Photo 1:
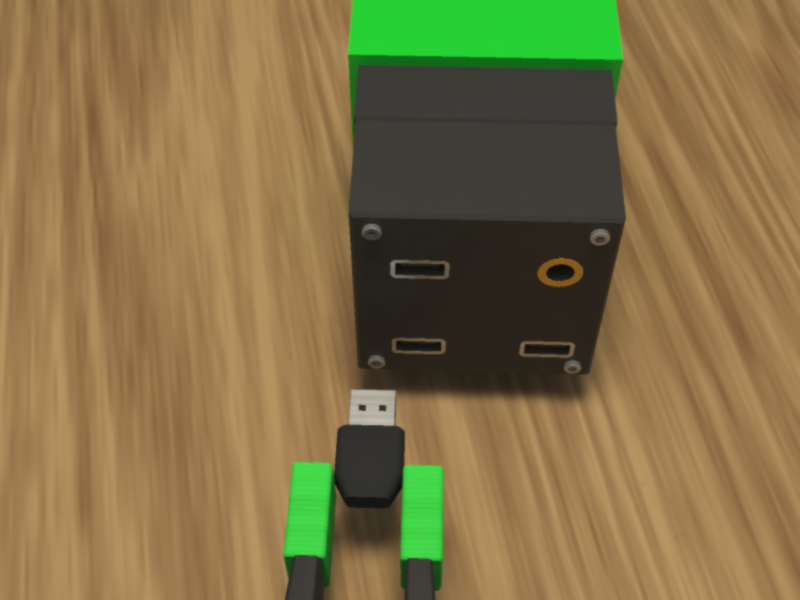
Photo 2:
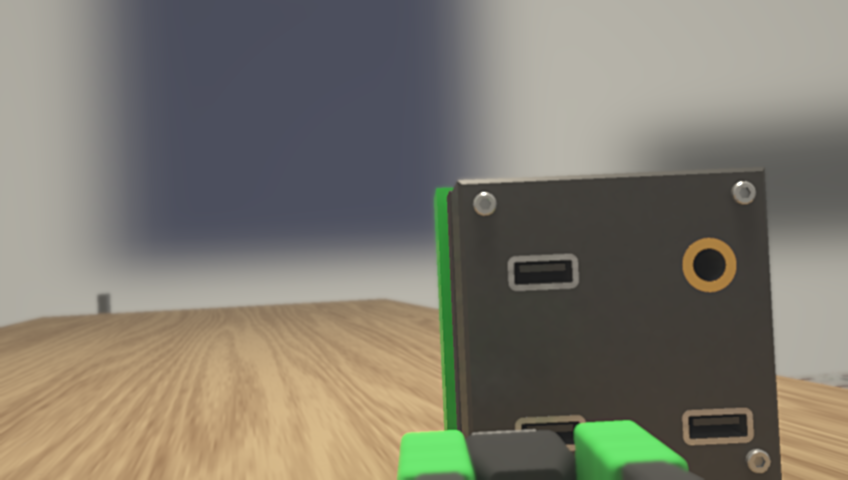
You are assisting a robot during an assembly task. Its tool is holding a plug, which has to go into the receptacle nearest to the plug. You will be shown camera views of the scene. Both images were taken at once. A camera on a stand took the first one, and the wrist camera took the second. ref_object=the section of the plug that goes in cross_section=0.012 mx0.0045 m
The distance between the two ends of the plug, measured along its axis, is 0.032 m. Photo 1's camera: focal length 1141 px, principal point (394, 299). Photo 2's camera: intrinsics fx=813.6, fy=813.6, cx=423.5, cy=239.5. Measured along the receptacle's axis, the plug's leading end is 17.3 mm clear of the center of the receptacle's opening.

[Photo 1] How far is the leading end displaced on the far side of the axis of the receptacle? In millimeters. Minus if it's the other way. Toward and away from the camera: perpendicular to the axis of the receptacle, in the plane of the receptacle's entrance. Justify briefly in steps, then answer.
Photo 1: leading end at (373, 393), receptacle at (418, 346)
Photo 2: leading end at (504, 443), receptacle at (550, 433)
Let g be the gap along the axis, d the offset away from photo 1's camera, and s the offset to the right in photo 1
s ≈ -11.5 mm
In photo 1 it looks 12.9 mm out along the axis: 0.82 g + 0.57 d + 0.01 s = 12.9
In photo 2 it looks -3.8 mm out along the axis: 0.26 g + 0.78 d + 0.58 s = -3.8
Solving: g = 17.3 mm, d = -2.1 mm
So: -2.1

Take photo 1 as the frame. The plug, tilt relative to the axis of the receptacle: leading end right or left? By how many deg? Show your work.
Leading end at (373, 393)
30 mm back along its center line: (367, 496)
If it were straight, that would be at (367, 496)
The difference has a component of 0.0 px right
At about 4.04 px/mm, that's 0.0 / 4.04 = 0.0 mm
Its tail end leans asin(0.0 / 30) = 0° that way
So: 0 deg

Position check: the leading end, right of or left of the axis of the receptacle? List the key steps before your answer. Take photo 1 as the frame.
Leading end at (373, 393), receptacle at (418, 346)
Gap along the axis ≈ 17.3 mm
Pushed straight in, it lands at (376, 339)
Its miss has a component of 42.2 px left
Scale that way ≈ 3.66 px/mm
Offset = 42.2 / 3.66 = 11.5 mm
So: Left
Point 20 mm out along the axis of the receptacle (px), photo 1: (416, 408)
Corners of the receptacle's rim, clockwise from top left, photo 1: (395, 340), (441, 341), (441, 351), (395, 350)
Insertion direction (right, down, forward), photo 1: [0.04, -0.80, 0.60]
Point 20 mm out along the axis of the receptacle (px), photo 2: (568, 456)
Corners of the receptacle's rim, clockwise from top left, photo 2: (520, 423), (580, 420), (581, 444), (521, 447)
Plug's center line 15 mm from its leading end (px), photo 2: (513, 462)
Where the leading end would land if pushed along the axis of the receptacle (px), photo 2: (495, 424)

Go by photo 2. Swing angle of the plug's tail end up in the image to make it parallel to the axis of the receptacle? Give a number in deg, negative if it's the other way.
0

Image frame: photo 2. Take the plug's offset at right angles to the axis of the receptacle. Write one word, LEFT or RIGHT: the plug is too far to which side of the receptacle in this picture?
LEFT

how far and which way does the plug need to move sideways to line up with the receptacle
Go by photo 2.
11.5 mm right
